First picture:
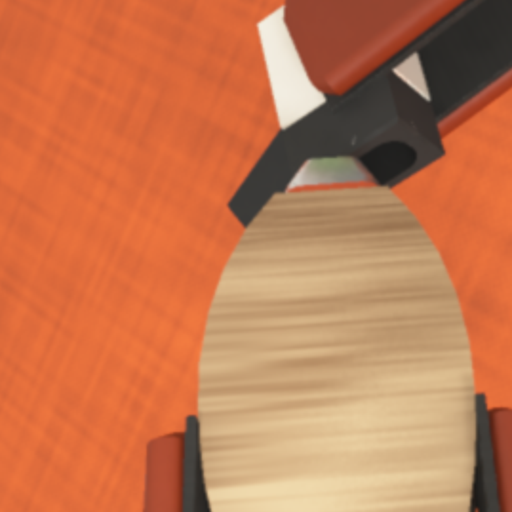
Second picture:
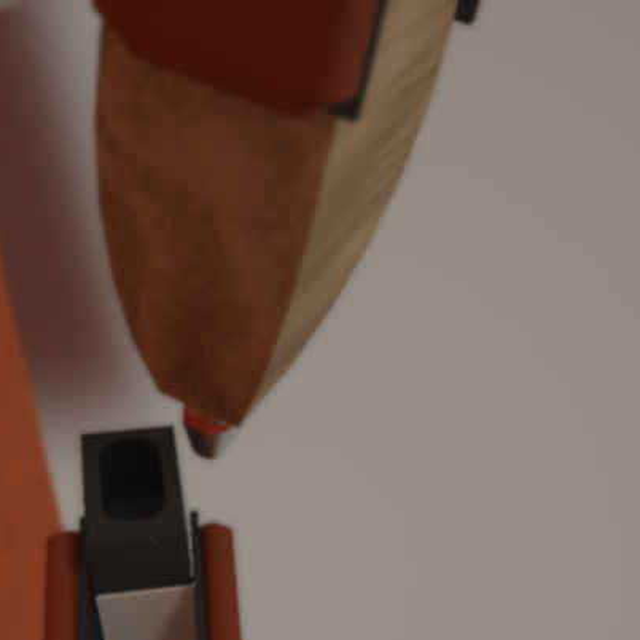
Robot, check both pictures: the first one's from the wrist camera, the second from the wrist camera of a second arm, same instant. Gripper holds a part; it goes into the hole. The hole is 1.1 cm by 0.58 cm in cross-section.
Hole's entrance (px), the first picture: [370, 171]
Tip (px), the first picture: [332, 167]
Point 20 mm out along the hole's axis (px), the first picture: [410, 326]
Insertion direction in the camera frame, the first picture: [-0.24, -0.89, 0.39]
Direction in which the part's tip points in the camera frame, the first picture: [-0.10, -0.85, 0.52]
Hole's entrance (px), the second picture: [131, 478]
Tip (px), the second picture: [215, 440]
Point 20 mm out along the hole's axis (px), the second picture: [105, 295]
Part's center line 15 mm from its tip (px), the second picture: [242, 295]
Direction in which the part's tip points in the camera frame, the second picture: [-0.19, 0.68, 0.71]
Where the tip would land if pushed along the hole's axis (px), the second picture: [217, 470]
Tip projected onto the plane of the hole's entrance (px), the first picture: [325, 138]
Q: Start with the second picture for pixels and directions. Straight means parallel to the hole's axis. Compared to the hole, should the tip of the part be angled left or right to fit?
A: Right.
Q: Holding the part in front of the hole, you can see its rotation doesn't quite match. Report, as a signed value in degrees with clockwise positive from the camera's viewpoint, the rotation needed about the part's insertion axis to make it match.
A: -34 degrees
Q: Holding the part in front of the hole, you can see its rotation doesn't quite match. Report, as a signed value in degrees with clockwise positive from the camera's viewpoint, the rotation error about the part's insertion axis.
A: +34 degrees
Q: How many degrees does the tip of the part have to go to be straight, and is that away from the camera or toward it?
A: 3°, away from the camera
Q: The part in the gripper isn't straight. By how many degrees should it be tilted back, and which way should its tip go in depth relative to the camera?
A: 3°, tip away from the camera
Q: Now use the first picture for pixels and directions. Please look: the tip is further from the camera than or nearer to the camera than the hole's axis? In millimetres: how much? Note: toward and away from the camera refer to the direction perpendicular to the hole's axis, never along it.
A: Nearer, 7 mm
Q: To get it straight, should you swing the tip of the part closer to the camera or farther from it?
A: closer
